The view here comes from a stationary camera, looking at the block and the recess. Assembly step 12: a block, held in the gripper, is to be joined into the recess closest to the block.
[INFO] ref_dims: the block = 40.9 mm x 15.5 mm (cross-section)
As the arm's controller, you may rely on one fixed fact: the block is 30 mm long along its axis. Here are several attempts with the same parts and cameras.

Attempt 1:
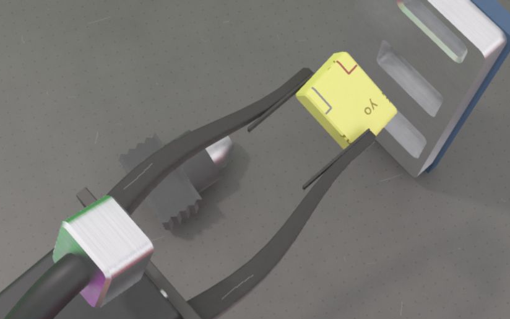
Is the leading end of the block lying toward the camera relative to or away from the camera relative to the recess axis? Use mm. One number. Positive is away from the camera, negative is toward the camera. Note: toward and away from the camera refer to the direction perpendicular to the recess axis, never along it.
3.0

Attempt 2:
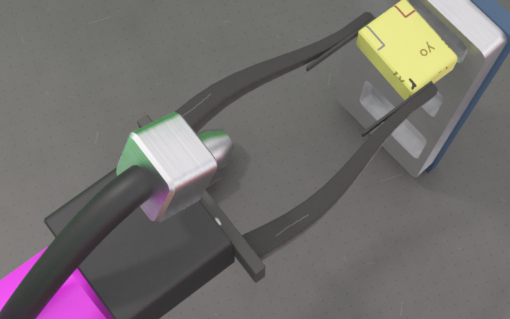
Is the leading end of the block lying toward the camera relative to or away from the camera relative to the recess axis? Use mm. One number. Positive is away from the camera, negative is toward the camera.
-1.9

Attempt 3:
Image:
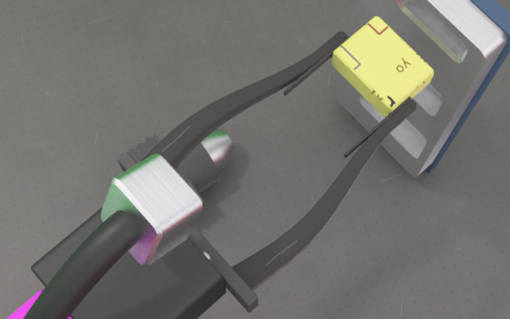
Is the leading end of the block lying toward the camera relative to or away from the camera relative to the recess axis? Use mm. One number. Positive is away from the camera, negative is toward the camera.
0.0

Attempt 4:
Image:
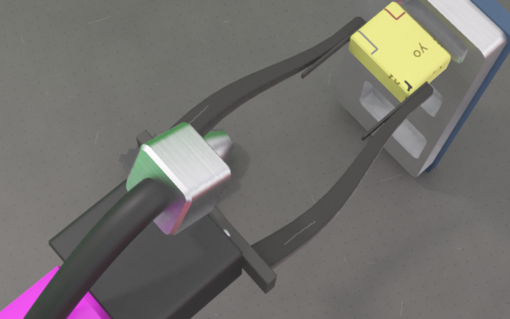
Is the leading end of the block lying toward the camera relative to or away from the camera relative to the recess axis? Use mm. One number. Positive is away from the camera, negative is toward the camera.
0.0

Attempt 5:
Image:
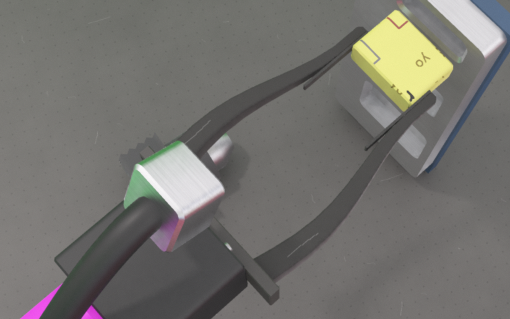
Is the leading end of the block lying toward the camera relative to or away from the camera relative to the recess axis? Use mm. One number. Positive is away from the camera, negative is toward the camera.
-0.3

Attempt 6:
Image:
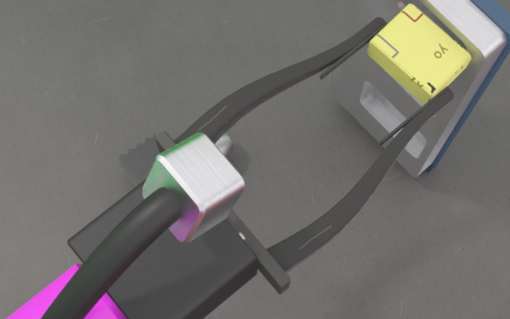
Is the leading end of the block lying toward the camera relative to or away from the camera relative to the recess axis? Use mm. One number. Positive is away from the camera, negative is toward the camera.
-2.3

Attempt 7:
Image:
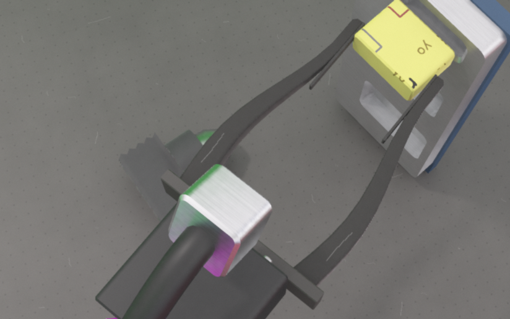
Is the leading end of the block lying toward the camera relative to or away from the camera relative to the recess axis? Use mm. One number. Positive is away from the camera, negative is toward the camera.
0.6
